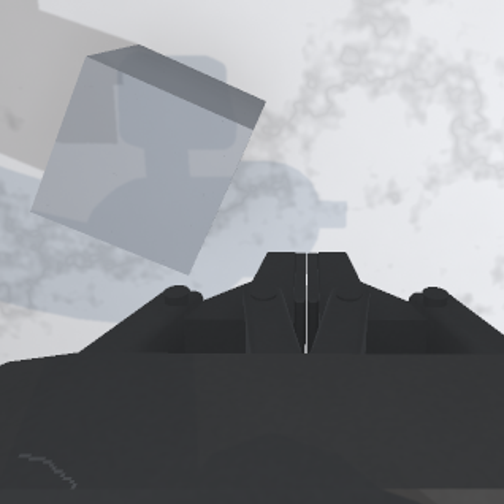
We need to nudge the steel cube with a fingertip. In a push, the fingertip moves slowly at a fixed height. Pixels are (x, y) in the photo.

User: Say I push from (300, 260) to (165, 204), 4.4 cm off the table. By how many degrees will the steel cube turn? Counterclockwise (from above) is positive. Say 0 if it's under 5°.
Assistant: -33
